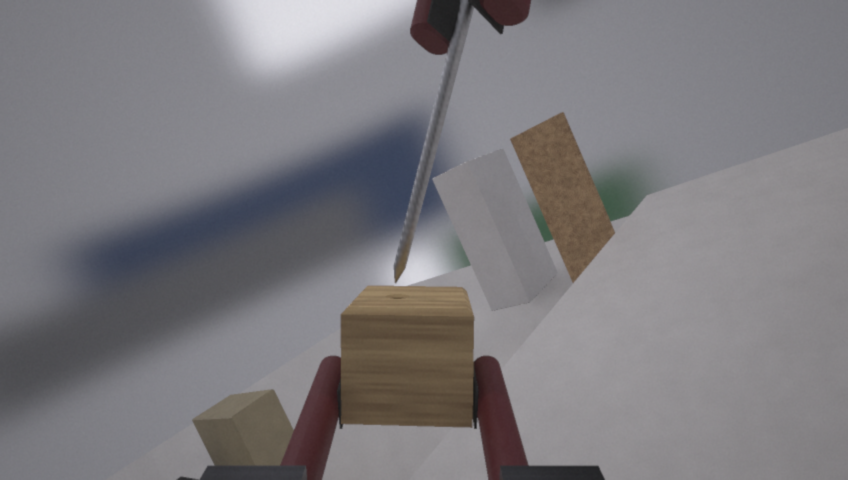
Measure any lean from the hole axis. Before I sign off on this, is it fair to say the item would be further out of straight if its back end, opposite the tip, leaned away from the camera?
No

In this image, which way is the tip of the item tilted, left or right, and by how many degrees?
Left, 13 degrees
